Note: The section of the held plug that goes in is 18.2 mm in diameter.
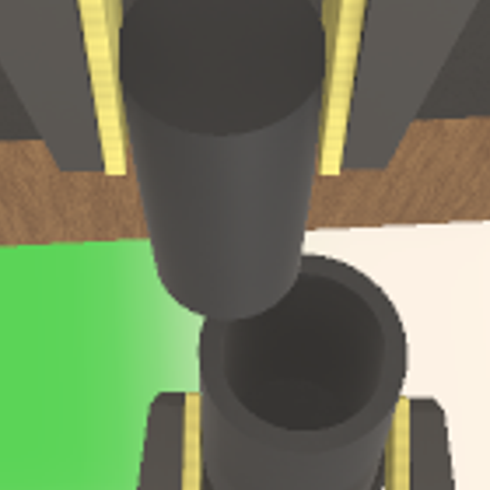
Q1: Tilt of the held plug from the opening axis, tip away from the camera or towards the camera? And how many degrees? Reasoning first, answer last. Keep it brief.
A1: Tip at (227, 254)
30 mm back along its center line: (223, 103)
If it were straight, that would be at (227, 133)
The difference has a component of 31.0 px away from the camera
At about 9.39 px/mm, that's 31.0 / 9.39 = 3.3 mm
Its rear end leans asin(3.3 / 30) = 6° that way, so its tip points towards the camera
So: Towards, 6°
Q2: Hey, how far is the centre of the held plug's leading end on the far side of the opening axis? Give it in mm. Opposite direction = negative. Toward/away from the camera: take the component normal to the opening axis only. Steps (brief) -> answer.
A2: Tip at (227, 254), opening at (302, 350)
Gap along the axis ≈ 9.2 mm
Pushed straight in, it lands at (227, 284)
Its miss has a component of 61.3 px away from the camera
Scale that way ≈ 8.24 px/mm
Offset = 61.3 / 8.24 = 7.4 mm
So: 7.4
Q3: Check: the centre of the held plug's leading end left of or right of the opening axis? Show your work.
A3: Tip at (227, 254), opening at (302, 350)
Gap along the axis ≈ 9.2 mm
Pushed straight in, it lands at (227, 284)
Its miss has a component of 78.9 px left
Scale that way ≈ 8.74 px/mm
Offset = 78.9 / 8.74 = 9.0 mm
So: Left
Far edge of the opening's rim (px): (306, 273)
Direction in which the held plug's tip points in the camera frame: [0.03, 0.54, 0.84]
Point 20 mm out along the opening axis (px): (310, 286)
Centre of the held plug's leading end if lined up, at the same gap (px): (306, 322)
